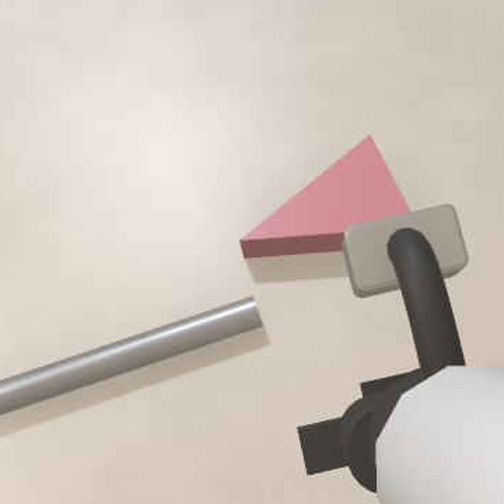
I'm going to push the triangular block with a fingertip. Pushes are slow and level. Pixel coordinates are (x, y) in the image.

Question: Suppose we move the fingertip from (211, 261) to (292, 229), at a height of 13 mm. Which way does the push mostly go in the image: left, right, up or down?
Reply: right

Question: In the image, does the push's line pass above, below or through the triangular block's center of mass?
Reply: Through it

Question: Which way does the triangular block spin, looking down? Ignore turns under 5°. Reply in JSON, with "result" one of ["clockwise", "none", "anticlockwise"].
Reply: {"result": "none"}
